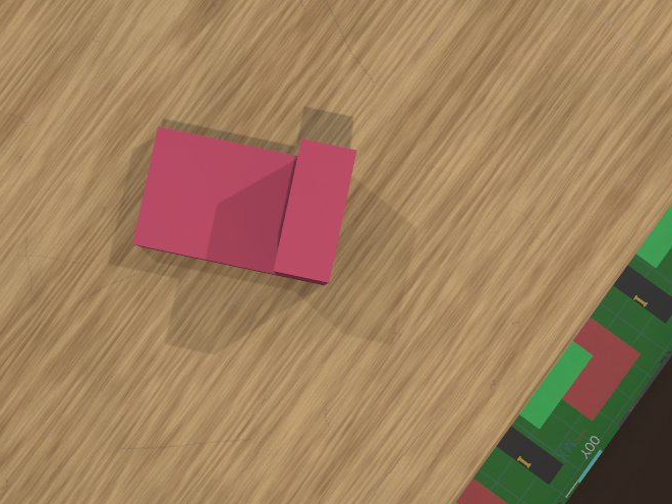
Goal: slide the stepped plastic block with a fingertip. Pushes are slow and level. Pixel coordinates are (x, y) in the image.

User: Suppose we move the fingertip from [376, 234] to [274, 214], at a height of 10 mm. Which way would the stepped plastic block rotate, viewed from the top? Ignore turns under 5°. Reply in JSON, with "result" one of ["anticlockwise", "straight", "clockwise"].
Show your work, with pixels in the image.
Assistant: In the image, it goes mostly left.
The center of mass is at [270, 210].
The push's line passes through the center of mass.
Pushing left, through the center of mass, slides it with almost no turn.
Answer: {"result": "straight"}
